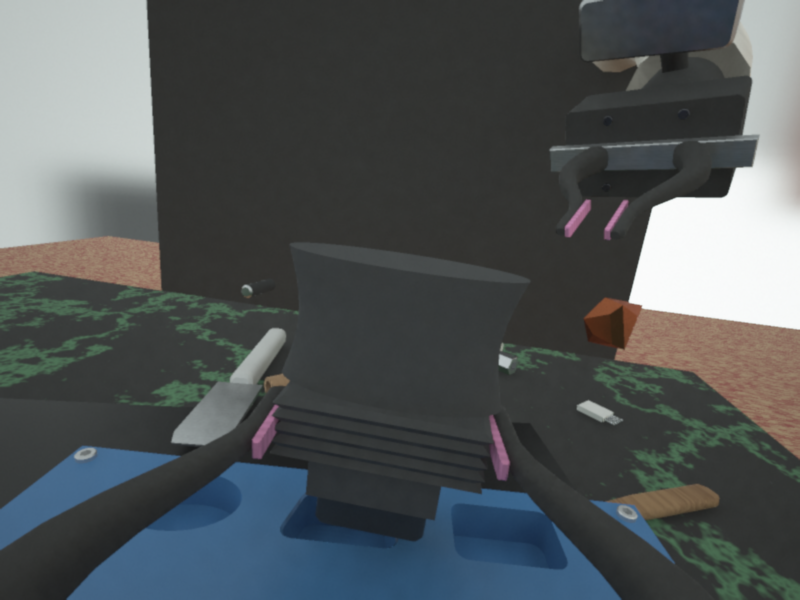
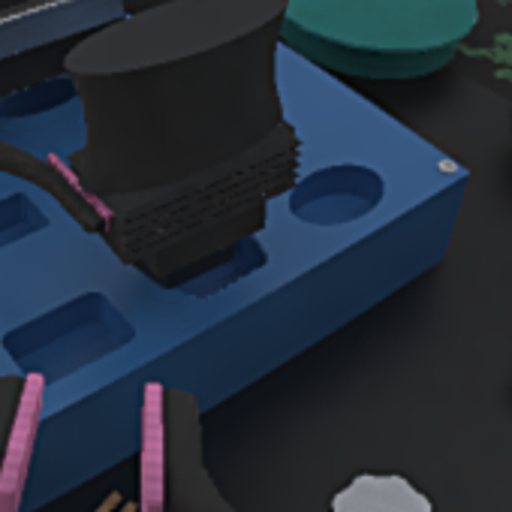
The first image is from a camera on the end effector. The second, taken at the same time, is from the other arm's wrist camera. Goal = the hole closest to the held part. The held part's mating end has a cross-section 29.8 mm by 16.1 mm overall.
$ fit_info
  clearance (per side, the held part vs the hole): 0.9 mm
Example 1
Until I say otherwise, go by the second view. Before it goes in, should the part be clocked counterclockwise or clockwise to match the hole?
counterclockwise

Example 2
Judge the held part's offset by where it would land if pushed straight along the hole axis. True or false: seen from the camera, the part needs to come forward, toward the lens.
False

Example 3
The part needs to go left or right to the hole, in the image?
Right

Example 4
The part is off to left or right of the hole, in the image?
Left

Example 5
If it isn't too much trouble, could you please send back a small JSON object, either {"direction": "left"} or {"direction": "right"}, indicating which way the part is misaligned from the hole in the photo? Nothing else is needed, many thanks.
{"direction": "left"}

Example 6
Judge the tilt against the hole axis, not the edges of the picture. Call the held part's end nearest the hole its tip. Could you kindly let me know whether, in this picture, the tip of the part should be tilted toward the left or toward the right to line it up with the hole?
The tip should be tilted toward the left.

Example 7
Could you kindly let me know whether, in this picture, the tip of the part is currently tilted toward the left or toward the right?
The tip is tilted toward the right.
